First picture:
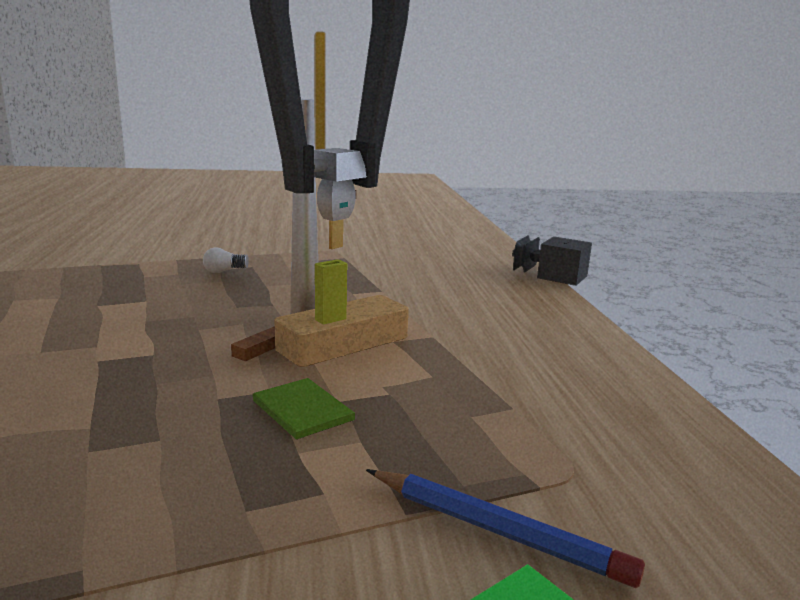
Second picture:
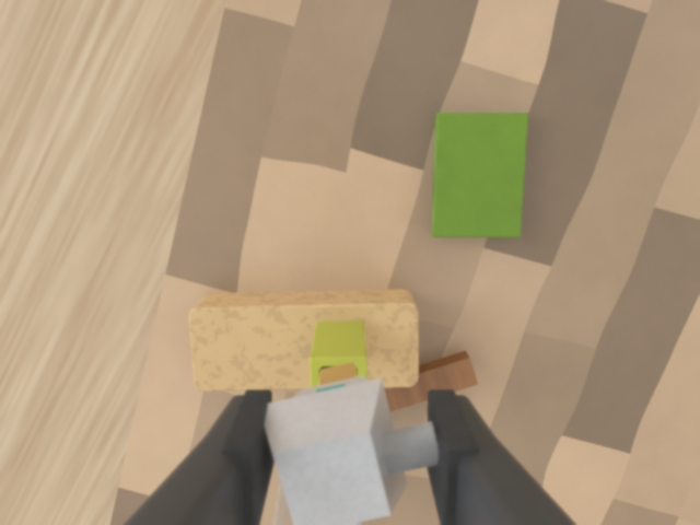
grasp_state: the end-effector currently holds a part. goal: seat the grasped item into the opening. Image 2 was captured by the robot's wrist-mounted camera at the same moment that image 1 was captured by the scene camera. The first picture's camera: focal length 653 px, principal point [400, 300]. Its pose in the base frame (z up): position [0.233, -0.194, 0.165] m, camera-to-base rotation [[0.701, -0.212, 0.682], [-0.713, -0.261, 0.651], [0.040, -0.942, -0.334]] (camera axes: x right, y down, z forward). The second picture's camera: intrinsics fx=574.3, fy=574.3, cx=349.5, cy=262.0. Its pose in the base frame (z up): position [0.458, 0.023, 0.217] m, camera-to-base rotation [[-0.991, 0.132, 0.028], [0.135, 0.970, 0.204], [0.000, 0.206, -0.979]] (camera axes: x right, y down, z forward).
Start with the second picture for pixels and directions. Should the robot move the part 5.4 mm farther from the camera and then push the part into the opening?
Not yet. Turn the part 12° clockwise, as seen from its rear end. Then make that move, and slide it straight in.
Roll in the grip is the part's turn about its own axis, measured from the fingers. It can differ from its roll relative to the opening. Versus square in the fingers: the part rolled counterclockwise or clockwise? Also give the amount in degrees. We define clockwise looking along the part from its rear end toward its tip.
counterclockwise, 13°
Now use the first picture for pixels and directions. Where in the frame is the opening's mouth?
[331, 263]
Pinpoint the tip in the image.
[336, 247]
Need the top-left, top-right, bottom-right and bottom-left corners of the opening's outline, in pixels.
[321, 263], [337, 260], [341, 262], [324, 265]
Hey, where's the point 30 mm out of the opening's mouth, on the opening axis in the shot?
[331, 212]
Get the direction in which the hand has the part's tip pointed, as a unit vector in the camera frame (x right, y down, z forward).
[-0.04, 0.94, 0.33]
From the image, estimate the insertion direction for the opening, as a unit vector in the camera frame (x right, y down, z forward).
[-0.04, 0.94, 0.33]
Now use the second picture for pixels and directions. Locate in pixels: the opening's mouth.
[338, 372]
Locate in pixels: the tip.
[338, 369]
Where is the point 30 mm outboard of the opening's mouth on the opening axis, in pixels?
[336, 420]
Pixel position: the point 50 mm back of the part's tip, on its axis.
[333, 470]
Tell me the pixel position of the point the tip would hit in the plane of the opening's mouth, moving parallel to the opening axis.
[339, 355]
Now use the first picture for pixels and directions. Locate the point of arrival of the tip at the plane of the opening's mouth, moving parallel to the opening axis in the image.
[335, 265]
